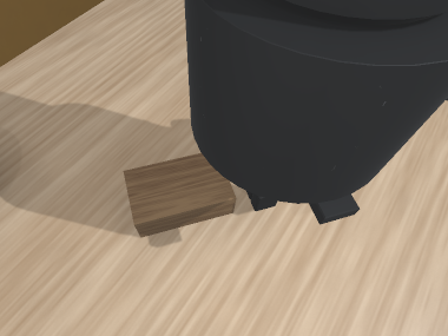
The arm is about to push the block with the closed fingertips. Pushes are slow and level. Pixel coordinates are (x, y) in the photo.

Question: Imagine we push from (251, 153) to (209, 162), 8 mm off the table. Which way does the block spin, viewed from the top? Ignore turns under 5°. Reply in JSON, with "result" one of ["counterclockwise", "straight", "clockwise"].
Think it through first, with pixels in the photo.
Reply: In the photo, it goes mostly left.
The center of mass is at (179, 192).
The push's line passes above the center of mass.
Pushing left, above the center of mass, turns it counterclockwise.
Answer: {"result": "counterclockwise"}
